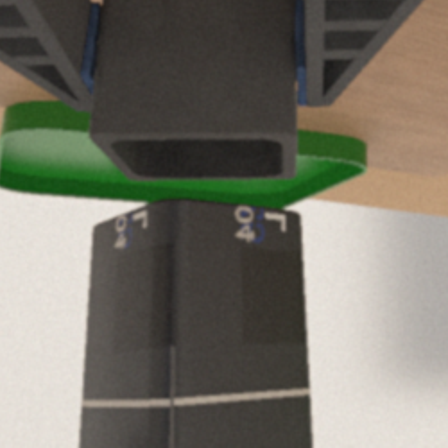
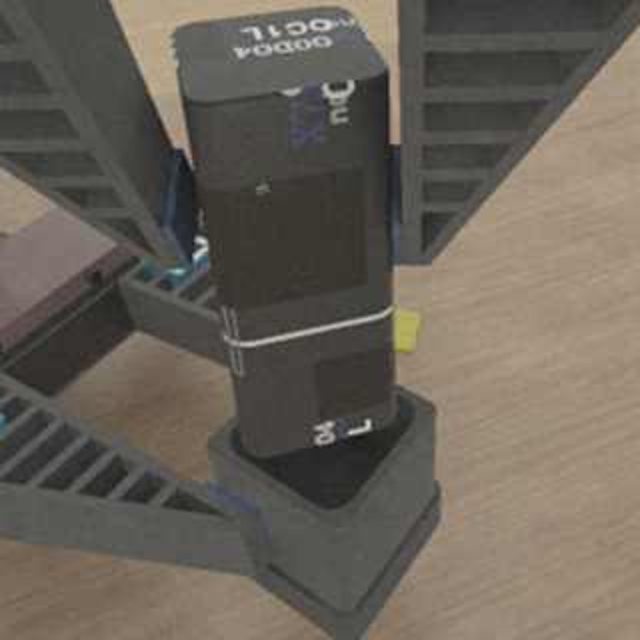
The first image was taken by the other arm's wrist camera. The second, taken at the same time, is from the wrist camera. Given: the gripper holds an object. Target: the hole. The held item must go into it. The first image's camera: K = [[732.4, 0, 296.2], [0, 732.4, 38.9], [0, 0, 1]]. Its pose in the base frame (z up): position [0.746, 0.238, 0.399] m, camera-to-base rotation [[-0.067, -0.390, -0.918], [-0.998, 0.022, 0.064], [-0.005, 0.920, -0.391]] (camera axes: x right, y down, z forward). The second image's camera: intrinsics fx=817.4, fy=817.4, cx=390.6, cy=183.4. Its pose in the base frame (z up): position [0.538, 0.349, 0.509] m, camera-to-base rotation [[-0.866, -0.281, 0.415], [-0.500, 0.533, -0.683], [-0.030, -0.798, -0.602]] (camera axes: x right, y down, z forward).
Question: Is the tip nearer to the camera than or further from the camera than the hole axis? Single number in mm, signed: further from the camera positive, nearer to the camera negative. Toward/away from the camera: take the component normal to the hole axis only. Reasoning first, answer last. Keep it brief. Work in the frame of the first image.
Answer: The first image: tip at (196, 219), hole at (203, 160)
The second image: tip at (309, 386), hole at (323, 425)
Let g be the gap along the axis, d the offset away from the first image's camera, and s the offset to the right in the first image
s ≈ -0.8 mm
In the first image it looks 10.8 mm out along the axis: 0.97 g + 0.23 d = 10.8
In the second image it looks 7.9 mm out along the axis: 0.61 g - 0.61 d + 0.51 s = 7.9
Solving: g = 11.6 mm, d = -2.0 mm
Answer: -2.0

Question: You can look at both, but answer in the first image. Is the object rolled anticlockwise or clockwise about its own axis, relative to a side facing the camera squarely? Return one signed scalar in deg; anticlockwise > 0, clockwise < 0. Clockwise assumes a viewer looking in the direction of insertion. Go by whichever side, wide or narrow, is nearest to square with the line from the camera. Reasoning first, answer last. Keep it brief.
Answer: Across its tip, its midline runs from (124, 212) to (259, 225)
Square to the camera, that would run from (115, 221) to (275, 217)
So it's rolled about 32° clockwise
Answer: -32

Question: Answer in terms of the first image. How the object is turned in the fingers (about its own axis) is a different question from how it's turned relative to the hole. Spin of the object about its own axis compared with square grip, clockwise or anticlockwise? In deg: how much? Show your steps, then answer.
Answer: Across its tip, its midline runs from (124, 212) to (259, 225)
Square in the fingers, that would run from (139, 208) to (244, 228)
So it's rolled about 17° anticlockwise
Answer: 17 deg anticlockwise

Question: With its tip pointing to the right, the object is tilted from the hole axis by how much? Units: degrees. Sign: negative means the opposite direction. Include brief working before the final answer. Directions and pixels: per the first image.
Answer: Tip at (196, 219)
30 mm back along its center line: (195, 400)
If it were straight, that would be at (189, 400)
The difference has a component of 6.4 px to the right
At about 6.0 px/mm, that's 6.4 / 6.0 = 1.1 mm
Its tail end leans asin(1.1 / 30) = 2° that way, so its tip points to the left
Answer: -2
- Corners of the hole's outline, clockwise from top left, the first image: (103, 139), (282, 138), (284, 177), (138, 178)
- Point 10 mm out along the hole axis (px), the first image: (201, 212)
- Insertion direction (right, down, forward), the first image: [-0.01, -0.92, 0.39]
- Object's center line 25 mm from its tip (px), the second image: (300, 293)
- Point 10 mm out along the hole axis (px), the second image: (319, 394)
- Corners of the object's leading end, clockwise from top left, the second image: (228, 352), (360, 324), (398, 424), (248, 461)
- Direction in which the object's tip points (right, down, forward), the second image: [0.02, 0.83, 0.55]
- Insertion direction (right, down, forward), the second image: [0.02, 0.81, 0.59]
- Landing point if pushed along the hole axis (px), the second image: (314, 422)
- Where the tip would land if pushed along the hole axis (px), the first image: (199, 157)

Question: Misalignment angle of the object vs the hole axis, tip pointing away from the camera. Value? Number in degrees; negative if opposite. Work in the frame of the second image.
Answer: -2

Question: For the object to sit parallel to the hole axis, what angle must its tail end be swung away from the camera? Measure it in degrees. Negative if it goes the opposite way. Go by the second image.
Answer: -2
